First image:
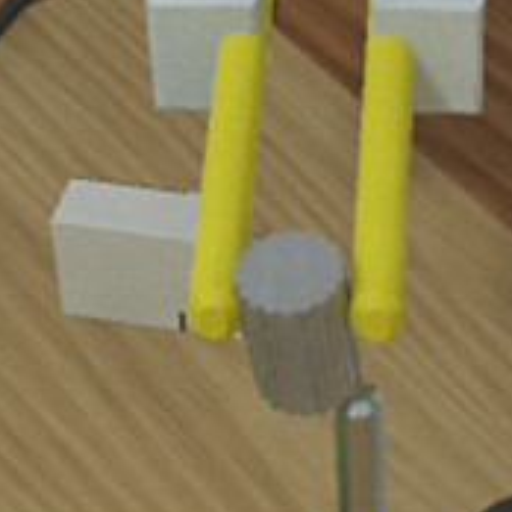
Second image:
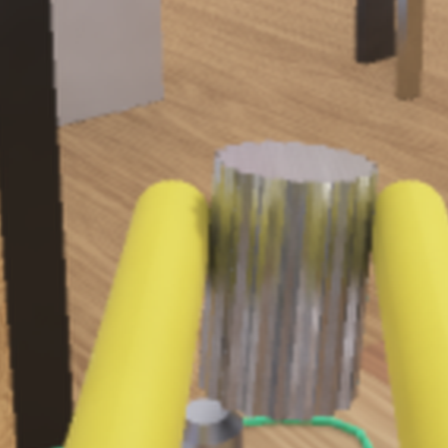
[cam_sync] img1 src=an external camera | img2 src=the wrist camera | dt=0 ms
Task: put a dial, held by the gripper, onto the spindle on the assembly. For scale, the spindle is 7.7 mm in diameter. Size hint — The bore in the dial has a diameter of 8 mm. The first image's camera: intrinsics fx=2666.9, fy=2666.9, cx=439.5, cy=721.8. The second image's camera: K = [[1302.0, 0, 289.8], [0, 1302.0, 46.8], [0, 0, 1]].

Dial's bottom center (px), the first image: (309, 375)
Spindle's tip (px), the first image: (357, 391)
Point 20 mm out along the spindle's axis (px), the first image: (354, 291)
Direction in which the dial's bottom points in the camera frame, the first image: [0.08, 0.53, 0.84]
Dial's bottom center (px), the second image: (277, 386)
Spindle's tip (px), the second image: (205, 410)
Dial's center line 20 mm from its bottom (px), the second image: (293, 196)
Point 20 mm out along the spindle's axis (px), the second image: (202, 232)
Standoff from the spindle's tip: 3 mm
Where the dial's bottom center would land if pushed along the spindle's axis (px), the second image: (277, 411)
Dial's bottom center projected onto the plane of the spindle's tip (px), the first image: (309, 390)
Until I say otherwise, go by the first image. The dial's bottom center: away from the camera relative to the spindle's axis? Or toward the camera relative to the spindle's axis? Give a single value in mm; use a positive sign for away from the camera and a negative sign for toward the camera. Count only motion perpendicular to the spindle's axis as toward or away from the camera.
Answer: 1
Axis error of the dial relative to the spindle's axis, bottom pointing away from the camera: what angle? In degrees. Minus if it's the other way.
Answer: 7.8
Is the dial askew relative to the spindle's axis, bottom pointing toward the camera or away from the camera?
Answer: Away
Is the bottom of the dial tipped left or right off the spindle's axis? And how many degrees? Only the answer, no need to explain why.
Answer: Right, 5.2 deg
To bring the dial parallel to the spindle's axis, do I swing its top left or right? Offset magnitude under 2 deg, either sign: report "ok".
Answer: Right
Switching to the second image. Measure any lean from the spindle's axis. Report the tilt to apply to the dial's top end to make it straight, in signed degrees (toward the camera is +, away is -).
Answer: +7.9°
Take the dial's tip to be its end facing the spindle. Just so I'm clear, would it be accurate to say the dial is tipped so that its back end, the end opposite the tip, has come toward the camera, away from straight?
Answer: No
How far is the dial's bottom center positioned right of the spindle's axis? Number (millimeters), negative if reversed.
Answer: 7
